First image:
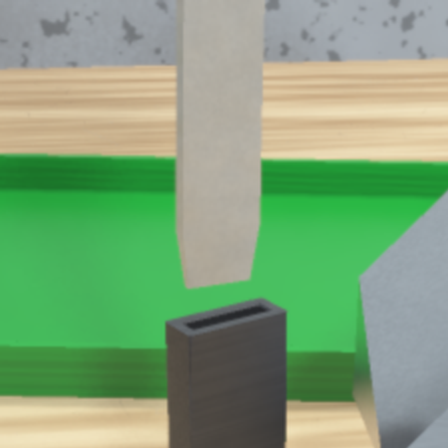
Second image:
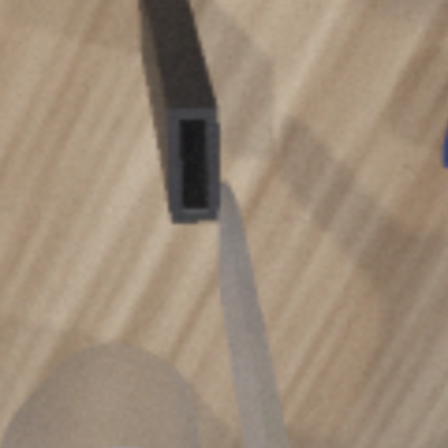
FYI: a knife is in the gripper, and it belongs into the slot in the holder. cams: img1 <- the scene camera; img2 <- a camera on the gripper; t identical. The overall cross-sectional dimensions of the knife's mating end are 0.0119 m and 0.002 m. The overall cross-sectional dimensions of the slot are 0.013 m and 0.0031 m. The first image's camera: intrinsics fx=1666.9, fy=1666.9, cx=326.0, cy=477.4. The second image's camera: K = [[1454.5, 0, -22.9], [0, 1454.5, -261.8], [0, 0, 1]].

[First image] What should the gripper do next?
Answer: Swing the knife's rear end 3.4° towards the camera, pivoting on its tip. Twist it 3.9° counterclockwise, as seen from its rear end. Shift the knife 1 mm right and 4 mm away from the camera. Then guide it straight in.
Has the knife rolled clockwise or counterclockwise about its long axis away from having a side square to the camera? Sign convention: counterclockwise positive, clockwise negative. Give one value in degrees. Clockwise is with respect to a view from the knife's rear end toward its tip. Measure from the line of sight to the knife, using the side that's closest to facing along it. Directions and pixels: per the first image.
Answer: 29.6
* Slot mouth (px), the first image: [226, 316]
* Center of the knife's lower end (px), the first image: [217, 283]
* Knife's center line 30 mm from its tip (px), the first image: [220, 61]
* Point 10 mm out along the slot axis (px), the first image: [226, 248]
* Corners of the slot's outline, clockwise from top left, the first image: [181, 322], [258, 303], [270, 310], [193, 329]
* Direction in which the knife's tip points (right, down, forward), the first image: [-0.04, 0.91, 0.40]
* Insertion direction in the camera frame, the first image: [-0.02, 0.89, 0.46]
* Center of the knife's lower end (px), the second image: [223, 216]
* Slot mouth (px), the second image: [194, 166]
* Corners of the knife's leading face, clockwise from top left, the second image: [220, 181], [228, 181], [225, 250], [217, 250]
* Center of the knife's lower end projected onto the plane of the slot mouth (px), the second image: [216, 187]
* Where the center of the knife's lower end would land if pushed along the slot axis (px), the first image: [218, 326]
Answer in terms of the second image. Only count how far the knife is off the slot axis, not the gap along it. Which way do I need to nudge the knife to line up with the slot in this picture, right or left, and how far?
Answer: Left, 2 mm
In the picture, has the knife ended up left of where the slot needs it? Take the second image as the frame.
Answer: No
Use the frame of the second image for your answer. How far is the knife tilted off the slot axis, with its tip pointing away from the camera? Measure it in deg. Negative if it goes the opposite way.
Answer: 3.3
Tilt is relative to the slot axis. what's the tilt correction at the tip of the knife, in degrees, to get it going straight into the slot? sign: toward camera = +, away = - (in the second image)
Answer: +3.3°
